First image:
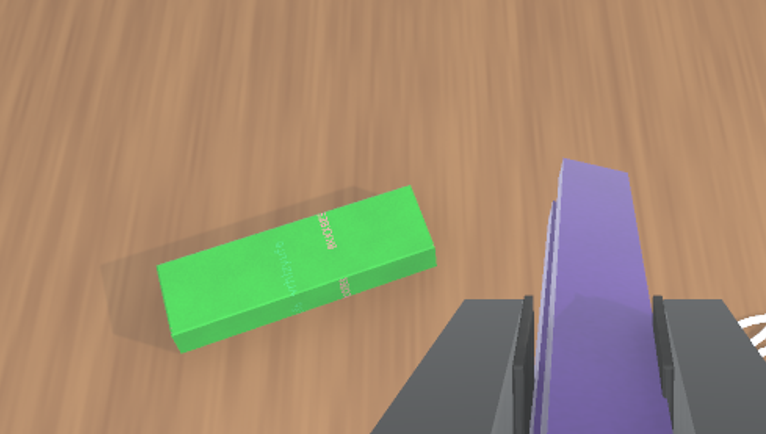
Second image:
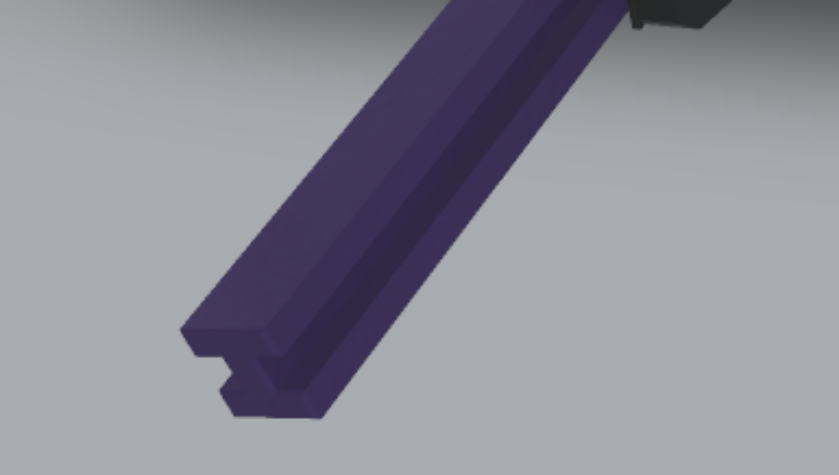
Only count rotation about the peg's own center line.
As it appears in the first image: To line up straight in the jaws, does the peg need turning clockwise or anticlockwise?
anticlockwise

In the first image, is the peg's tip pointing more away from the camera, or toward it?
away

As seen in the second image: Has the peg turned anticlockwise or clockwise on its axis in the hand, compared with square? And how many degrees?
14 deg anticlockwise

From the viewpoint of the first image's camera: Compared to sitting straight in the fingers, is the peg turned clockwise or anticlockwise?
clockwise

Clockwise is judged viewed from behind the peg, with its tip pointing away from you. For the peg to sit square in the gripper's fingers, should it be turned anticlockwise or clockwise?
anticlockwise
